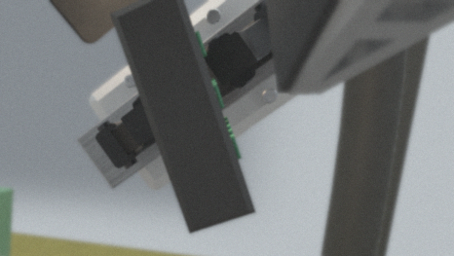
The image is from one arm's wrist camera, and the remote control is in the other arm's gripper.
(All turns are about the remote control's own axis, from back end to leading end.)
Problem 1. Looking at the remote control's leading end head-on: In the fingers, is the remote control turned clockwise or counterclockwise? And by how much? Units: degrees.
clockwise, 15 degrees

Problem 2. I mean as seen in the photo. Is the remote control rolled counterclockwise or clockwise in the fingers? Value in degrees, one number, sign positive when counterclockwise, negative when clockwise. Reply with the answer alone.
-15

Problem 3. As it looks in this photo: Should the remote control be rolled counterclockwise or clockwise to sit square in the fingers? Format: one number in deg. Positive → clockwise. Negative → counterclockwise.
-15
